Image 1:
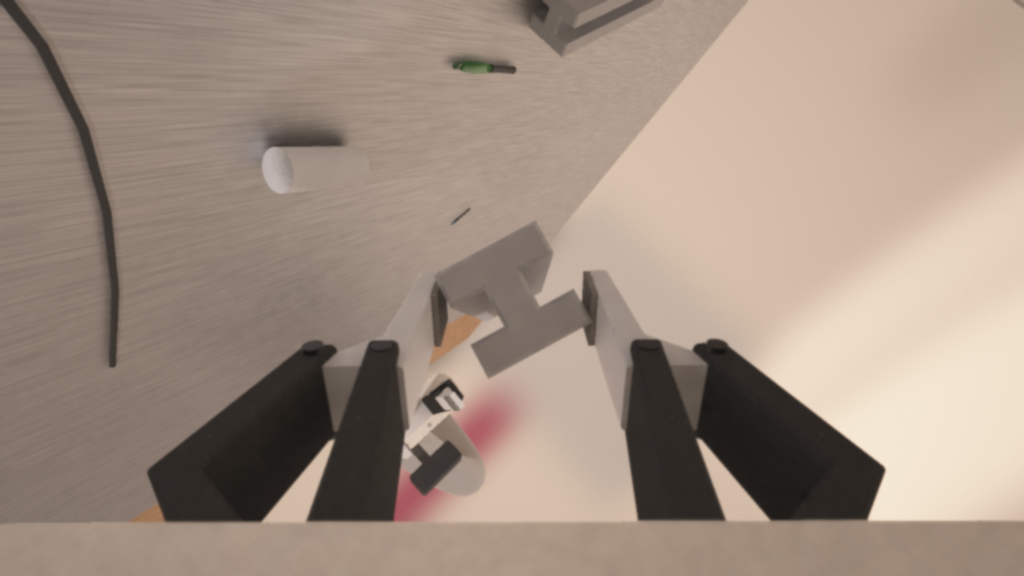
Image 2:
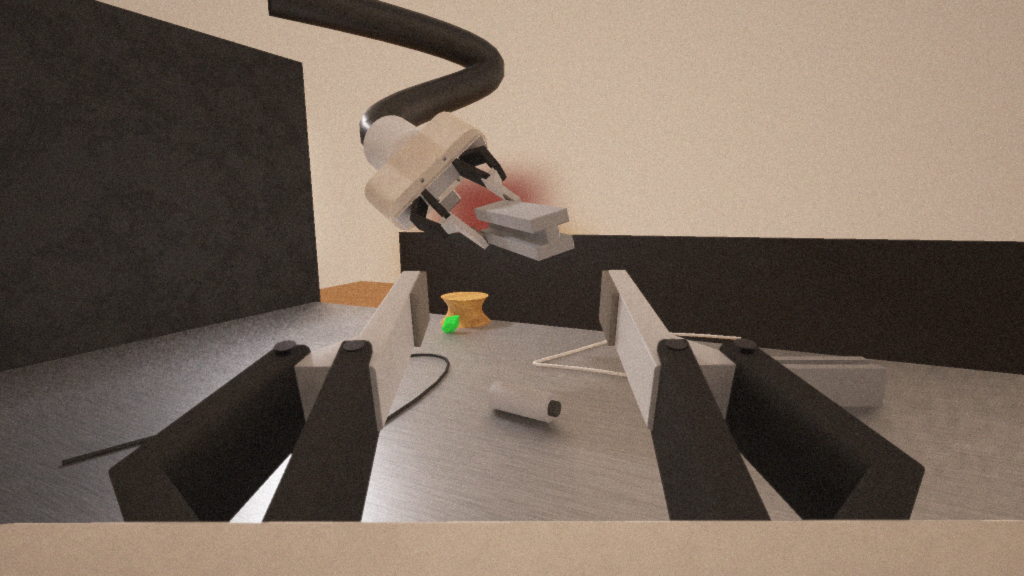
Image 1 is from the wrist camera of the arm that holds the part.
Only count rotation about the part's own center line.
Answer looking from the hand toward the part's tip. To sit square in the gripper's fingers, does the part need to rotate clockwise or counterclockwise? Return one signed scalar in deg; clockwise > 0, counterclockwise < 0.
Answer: 28

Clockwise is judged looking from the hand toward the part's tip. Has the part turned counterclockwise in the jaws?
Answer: yes

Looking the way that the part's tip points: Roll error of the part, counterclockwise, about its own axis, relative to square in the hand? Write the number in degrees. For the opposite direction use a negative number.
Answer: 28

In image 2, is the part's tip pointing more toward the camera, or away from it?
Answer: toward
